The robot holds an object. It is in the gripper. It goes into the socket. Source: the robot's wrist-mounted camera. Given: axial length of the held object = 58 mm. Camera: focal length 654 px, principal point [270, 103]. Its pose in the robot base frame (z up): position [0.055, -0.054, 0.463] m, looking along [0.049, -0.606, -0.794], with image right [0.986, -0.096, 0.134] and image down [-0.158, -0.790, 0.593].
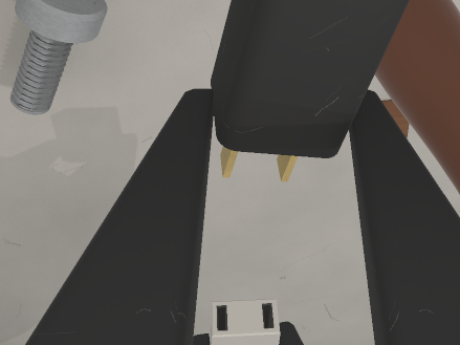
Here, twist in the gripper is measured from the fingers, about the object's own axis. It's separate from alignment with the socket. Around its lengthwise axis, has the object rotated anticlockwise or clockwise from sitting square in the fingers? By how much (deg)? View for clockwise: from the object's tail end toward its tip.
8° anticlockwise
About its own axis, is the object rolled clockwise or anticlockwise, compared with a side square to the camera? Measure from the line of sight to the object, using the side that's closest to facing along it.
Anticlockwise
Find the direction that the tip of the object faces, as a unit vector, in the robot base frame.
[-0.33, -0.94, -0.11]
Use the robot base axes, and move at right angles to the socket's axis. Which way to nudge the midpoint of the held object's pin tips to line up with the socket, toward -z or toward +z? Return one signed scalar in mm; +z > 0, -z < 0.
0.1
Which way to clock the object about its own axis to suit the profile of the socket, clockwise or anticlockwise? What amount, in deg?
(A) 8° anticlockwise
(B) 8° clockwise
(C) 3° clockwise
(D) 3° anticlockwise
C
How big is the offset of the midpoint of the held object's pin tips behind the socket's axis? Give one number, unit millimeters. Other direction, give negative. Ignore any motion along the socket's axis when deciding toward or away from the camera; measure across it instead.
0.1
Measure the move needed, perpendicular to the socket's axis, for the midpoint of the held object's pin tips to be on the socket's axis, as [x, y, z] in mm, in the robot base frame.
[0.0, 0.0, 0.1]
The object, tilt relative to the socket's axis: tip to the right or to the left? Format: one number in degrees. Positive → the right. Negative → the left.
-11
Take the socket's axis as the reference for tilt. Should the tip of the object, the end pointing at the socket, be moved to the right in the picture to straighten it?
Yes
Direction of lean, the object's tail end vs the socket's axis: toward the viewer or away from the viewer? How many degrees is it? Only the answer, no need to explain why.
1° away
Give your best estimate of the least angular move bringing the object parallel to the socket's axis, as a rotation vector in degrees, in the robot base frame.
[-1, -1, 11]
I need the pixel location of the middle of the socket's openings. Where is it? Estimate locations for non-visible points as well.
[245, 316]
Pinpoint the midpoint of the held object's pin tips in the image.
[253, 169]
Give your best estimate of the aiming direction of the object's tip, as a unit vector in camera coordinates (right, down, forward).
[-0.25, 0.73, 0.64]
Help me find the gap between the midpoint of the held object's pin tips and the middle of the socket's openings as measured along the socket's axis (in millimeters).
60.7
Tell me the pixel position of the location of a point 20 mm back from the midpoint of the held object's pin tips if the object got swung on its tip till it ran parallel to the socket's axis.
[257, 100]
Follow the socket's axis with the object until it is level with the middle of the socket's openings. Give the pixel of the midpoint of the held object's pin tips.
[245, 316]
